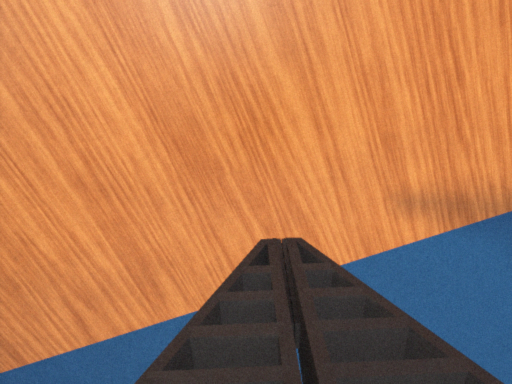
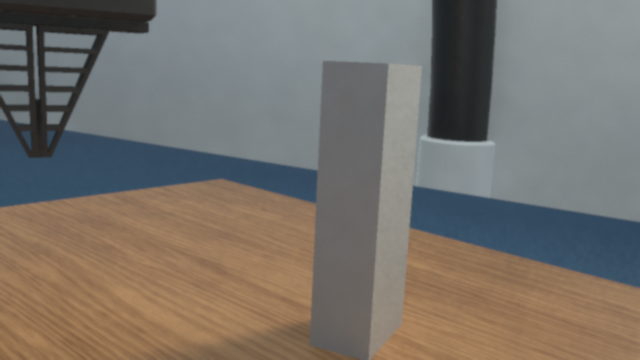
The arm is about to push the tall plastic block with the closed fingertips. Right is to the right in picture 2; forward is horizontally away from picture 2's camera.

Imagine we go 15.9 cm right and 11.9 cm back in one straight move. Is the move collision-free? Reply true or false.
false
